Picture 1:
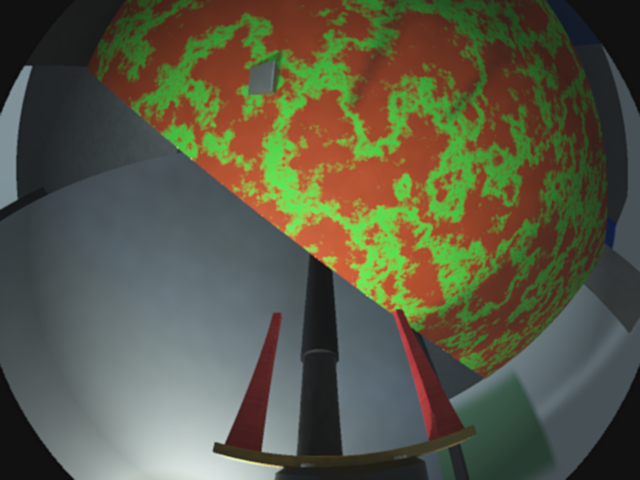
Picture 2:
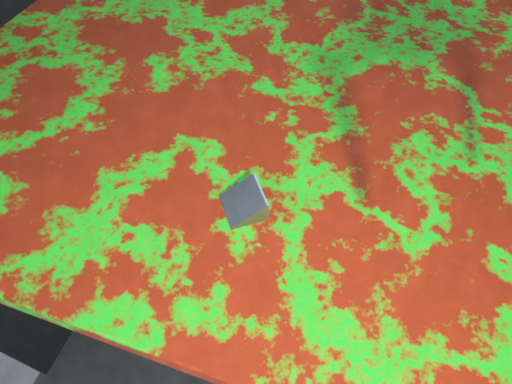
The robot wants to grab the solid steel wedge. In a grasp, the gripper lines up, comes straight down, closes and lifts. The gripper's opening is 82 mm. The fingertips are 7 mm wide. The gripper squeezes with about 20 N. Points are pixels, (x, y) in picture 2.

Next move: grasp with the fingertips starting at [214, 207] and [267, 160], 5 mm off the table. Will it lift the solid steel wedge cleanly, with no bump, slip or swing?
No.
